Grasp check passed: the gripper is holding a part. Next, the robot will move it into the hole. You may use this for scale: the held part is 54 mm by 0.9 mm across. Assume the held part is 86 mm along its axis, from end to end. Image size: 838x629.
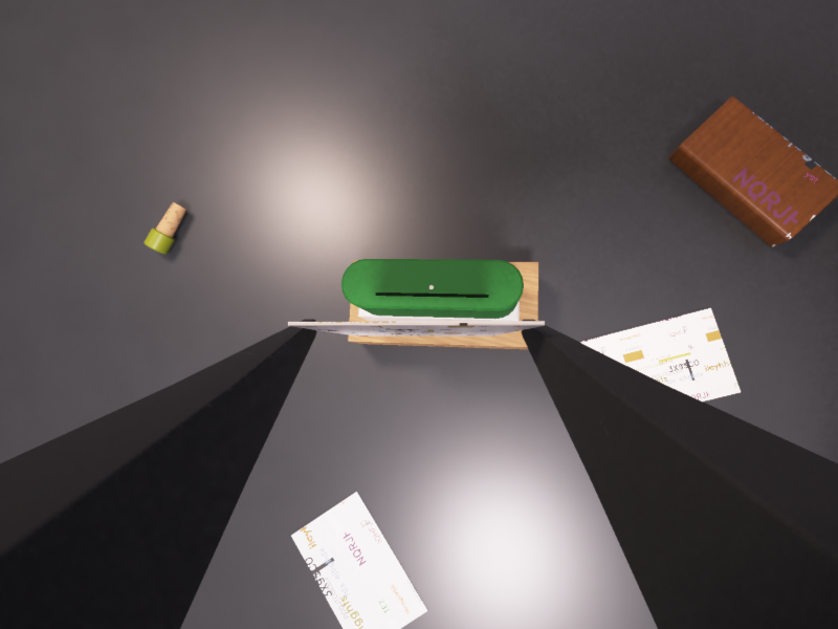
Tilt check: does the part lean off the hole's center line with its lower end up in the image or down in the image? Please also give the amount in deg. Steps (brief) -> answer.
Lower end at (424, 334)
50 mm back along its center line: (420, 330)
If it were straight, that would be at (403, 322)
The difference has a component of 7.9 px down in the image
At about 3.47 px/mm, that's 7.9 / 3.47 = 2.3 mm
Its tail end leans asin(2.3 / 50) = 3° that way, so its lower end points up in the image
Answer: Up, 3 degrees

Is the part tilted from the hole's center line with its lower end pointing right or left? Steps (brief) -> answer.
Lower end at (424, 334)
50 mm back along its center line: (420, 330)
If it were straight, that would be at (403, 322)
The difference has a component of 17.3 px right
At about 3.44 px/mm, that's 17.3 / 3.44 = 5.0 mm
Its tail end leans asin(5.0 / 50) = 6° that way, so its lower end points left
Answer: Left

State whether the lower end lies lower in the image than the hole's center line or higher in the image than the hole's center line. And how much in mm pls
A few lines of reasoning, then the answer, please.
Lower end at (424, 334), hole at (431, 295)
Gap along the axis ≈ 38.2 mm
Pushed straight in, it lands at (434, 340)
Its miss has a component of 45.6 px down in the image
Scale that way ≈ 2.09 px/mm
Offset = 45.6 / 2.09 = 21.8 mm
Answer: Lower, 21.8 mm
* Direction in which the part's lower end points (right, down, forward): [0.04, 0.07, 1.00]
